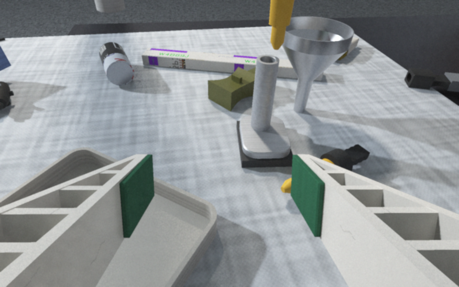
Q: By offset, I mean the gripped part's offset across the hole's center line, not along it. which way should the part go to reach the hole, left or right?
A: left
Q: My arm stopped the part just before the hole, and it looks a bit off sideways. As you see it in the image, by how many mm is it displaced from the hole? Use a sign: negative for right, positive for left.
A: -4.4 mm
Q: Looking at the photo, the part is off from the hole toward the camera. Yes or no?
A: No
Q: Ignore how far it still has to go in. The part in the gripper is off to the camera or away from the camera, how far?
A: Away from the camera, 8.9 mm.
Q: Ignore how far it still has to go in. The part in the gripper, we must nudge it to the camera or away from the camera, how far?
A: To the camera, 8.9 mm.
